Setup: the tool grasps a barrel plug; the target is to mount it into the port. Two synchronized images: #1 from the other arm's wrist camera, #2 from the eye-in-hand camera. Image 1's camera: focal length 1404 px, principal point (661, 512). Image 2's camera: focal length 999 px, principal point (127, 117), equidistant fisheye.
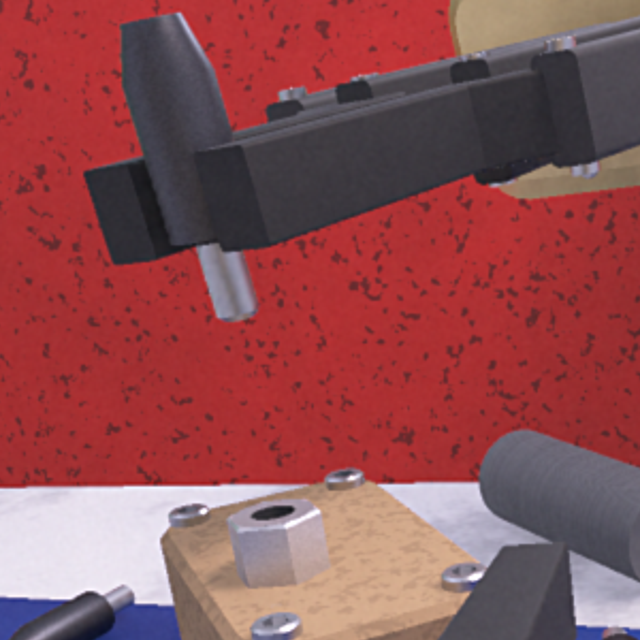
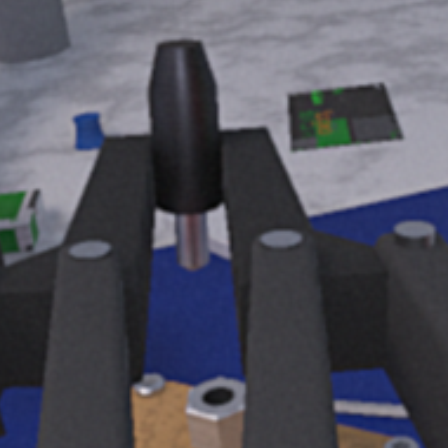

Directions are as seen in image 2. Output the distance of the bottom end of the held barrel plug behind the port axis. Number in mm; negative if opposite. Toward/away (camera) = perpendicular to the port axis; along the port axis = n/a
0.0
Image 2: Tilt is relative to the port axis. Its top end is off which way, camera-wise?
Away from the camera.
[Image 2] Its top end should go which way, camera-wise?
Toward the camera.
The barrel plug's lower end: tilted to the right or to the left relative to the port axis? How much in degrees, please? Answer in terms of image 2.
Left, 5°
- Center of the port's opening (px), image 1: (273, 513)
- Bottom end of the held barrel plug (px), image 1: (240, 318)
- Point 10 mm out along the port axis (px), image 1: (259, 443)
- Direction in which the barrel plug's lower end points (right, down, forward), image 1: [0.19, 0.92, 0.35]
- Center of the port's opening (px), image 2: (218, 396)
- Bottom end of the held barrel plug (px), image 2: (193, 265)
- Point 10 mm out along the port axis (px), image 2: (211, 350)
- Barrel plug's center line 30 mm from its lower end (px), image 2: (182, 89)
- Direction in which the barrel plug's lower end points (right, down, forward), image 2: [0.08, 0.96, 0.26]
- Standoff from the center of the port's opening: 27.1 mm
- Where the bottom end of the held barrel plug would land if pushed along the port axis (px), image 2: (213, 397)
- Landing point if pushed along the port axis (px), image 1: (277, 513)
